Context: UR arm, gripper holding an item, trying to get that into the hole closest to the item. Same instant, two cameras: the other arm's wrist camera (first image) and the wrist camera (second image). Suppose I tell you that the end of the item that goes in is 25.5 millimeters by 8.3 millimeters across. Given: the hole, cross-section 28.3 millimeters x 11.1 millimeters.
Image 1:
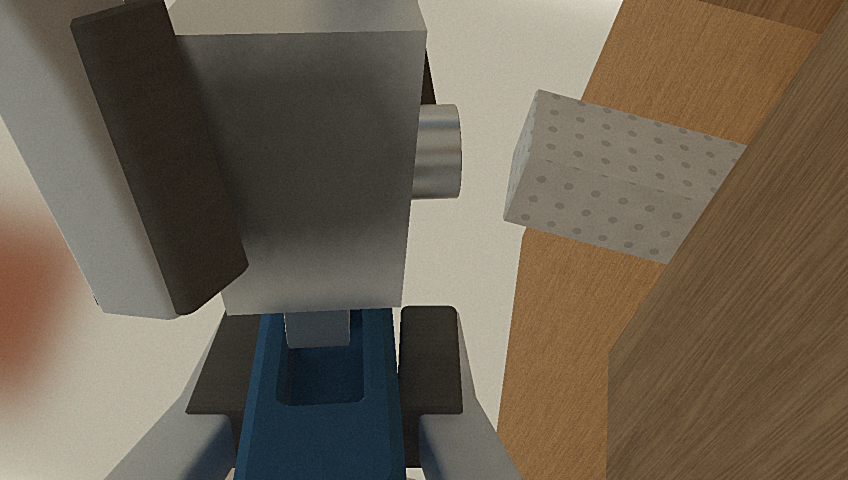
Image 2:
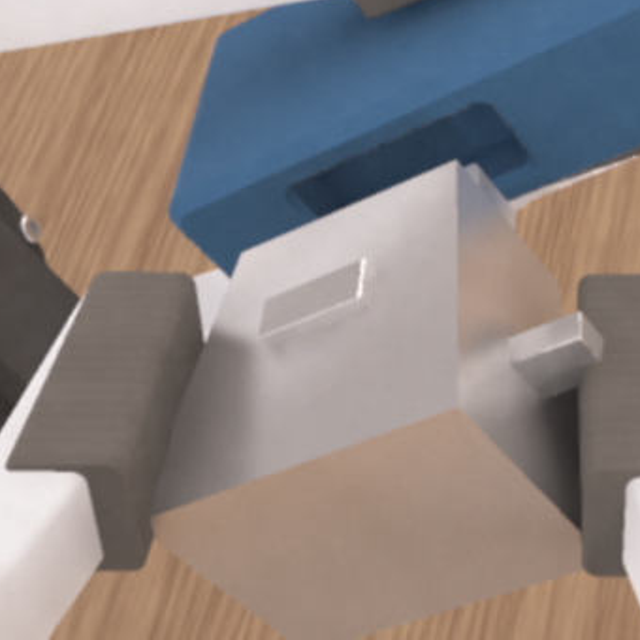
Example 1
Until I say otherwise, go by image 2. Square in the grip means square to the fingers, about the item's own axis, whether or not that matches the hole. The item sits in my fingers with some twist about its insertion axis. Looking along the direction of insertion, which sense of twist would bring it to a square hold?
Clockwise
